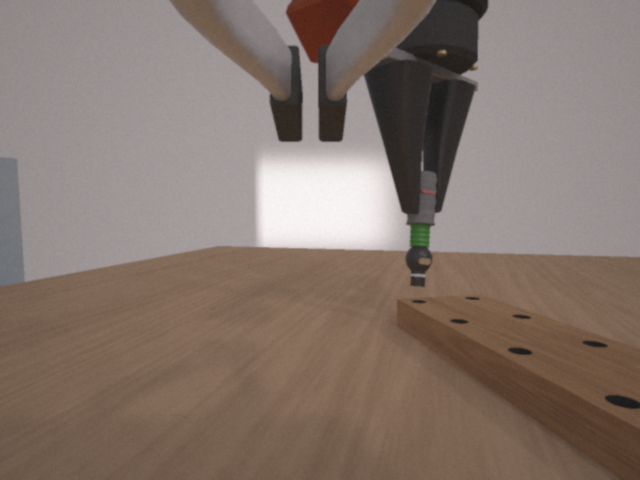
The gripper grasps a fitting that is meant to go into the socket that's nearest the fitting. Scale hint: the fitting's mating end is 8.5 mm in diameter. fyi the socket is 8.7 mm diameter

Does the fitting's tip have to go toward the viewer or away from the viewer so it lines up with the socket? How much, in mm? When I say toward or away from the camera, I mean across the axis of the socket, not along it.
Unclear from this view: somewhere between 5 mm toward and 7 mm away. I'd look again from closer, or from another side.
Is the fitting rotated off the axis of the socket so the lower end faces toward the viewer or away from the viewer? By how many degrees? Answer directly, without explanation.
toward, 11.0 degrees
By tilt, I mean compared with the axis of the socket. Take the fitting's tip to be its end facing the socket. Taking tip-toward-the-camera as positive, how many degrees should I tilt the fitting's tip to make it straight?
-11.0 degrees
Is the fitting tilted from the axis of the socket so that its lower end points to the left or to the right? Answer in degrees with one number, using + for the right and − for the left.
-1.6
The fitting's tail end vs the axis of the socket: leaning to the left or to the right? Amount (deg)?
right, 1.6 degrees
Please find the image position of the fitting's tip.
[417, 286]
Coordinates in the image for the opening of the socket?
[419, 301]
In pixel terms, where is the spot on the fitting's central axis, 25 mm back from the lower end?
[419, 243]
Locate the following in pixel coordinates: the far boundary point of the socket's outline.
[419, 299]
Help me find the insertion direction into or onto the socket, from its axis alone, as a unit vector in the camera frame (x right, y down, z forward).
[0.00, 1.00, 0.08]
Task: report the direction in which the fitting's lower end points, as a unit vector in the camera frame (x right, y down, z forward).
[-0.07, 0.99, -0.10]
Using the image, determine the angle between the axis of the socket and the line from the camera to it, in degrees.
77.2 degrees
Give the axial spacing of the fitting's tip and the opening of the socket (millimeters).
9 mm
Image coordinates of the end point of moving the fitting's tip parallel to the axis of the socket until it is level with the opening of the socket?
[417, 300]
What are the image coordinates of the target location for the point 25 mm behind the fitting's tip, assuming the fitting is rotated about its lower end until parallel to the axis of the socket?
[418, 243]
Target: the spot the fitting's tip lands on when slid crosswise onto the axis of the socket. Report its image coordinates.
[419, 287]
